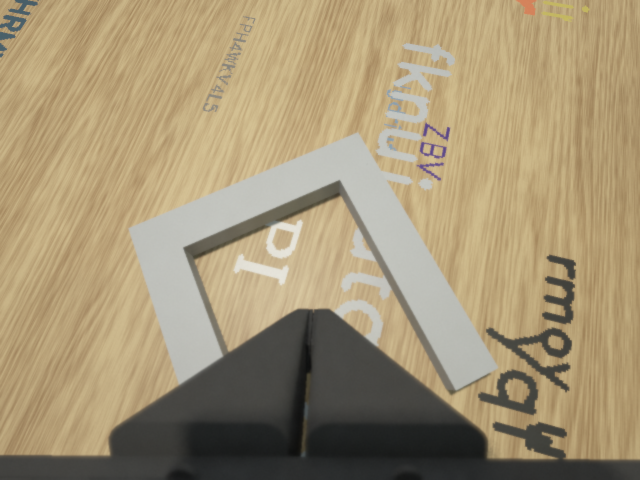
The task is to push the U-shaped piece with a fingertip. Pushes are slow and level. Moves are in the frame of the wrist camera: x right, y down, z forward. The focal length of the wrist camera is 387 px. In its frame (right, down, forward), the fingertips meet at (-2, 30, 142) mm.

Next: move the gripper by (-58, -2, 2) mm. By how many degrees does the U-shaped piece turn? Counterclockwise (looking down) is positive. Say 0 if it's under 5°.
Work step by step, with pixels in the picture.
The push goes from (313, 321) to (156, 316).
In the picture, it goes mostly left.
The center of mass is at (290, 271).
The push's line passes below the center of mass.
Pushing left, below the center of mass, turns it clockwise.
Answer: -20
